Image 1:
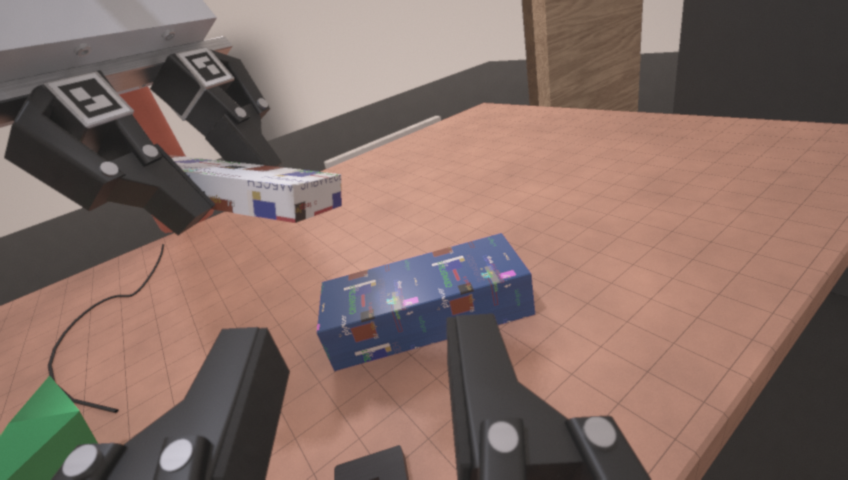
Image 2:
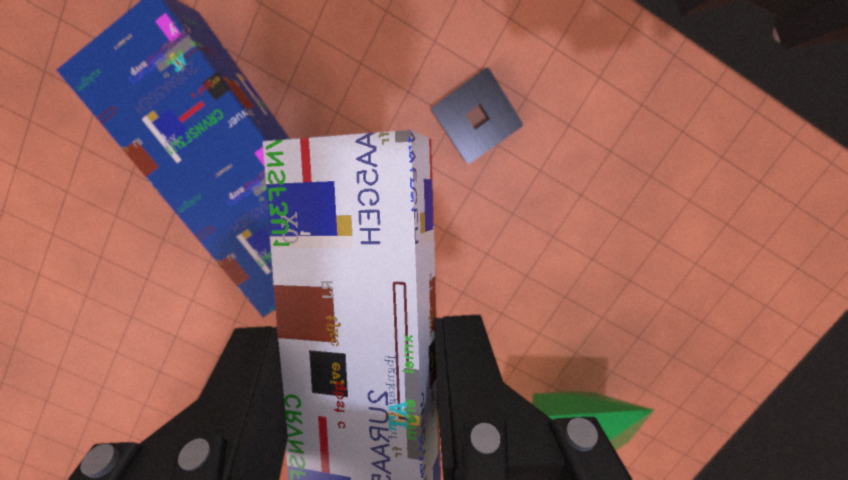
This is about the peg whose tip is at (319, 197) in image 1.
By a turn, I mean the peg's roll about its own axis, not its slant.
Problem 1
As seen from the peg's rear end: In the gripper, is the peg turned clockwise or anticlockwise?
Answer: anticlockwise
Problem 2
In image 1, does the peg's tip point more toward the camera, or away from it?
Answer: toward
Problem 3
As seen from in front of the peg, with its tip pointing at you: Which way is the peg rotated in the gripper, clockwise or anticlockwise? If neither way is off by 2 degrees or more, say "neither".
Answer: clockwise
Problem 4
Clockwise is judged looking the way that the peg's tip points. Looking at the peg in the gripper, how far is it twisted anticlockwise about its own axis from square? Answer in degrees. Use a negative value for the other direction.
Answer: 16
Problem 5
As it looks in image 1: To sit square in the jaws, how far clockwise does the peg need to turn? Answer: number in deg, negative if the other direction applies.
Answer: -16
